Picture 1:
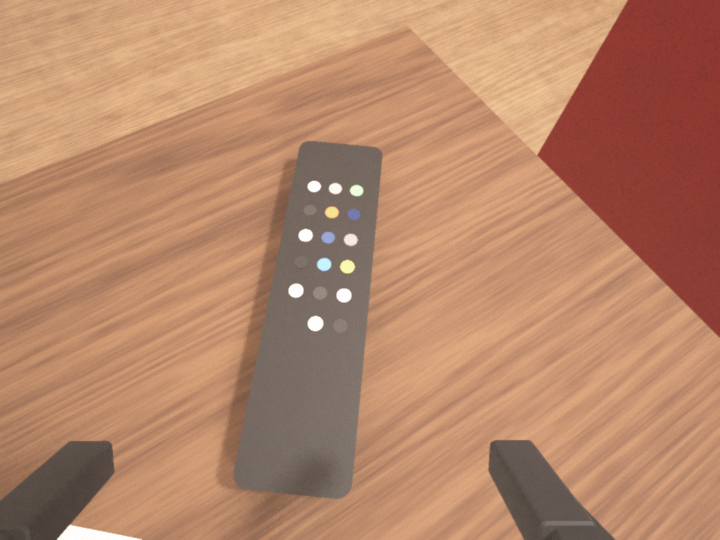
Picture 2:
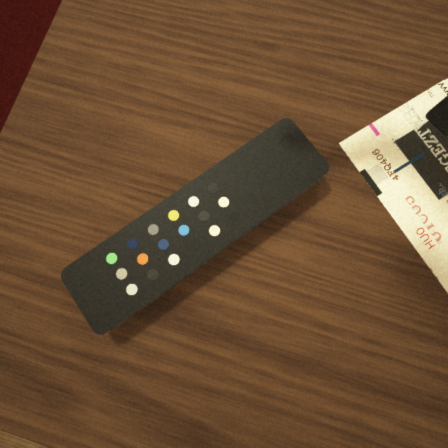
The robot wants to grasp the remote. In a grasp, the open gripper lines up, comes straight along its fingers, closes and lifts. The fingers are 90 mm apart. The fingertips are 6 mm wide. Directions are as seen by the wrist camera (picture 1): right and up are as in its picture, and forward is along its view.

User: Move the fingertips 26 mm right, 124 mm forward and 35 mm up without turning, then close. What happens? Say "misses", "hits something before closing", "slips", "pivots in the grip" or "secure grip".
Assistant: hits something before closing
